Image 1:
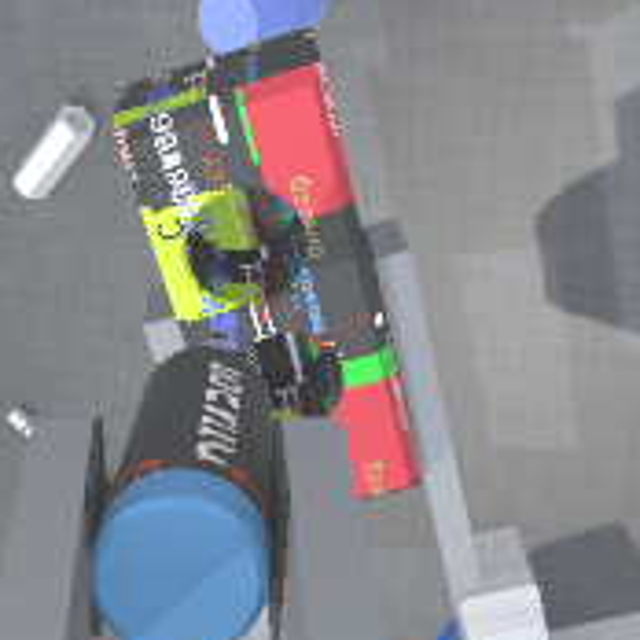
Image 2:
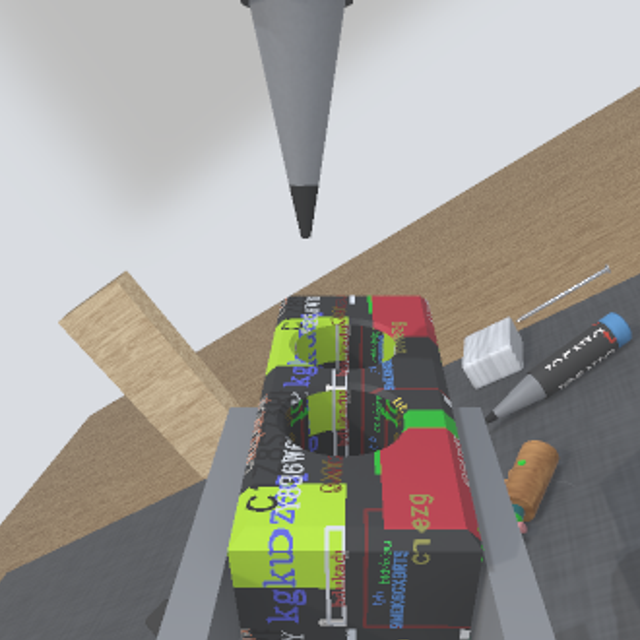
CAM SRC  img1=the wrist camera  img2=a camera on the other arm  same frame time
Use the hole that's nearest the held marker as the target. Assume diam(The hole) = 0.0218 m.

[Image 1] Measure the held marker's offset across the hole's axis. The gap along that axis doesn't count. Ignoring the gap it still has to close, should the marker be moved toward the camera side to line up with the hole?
Yes
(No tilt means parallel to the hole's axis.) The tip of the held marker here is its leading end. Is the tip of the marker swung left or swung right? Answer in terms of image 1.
It's swung right.
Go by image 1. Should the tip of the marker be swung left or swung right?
It should be swung left.
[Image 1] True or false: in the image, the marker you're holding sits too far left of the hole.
True
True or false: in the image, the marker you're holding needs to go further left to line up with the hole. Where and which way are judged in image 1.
False
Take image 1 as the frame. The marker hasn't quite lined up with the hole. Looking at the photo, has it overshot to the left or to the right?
It has overshot to the left.
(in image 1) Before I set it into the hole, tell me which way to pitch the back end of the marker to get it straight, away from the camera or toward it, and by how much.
Away from the camera by 11.0°
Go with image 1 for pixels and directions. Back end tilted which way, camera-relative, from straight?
Toward the camera.
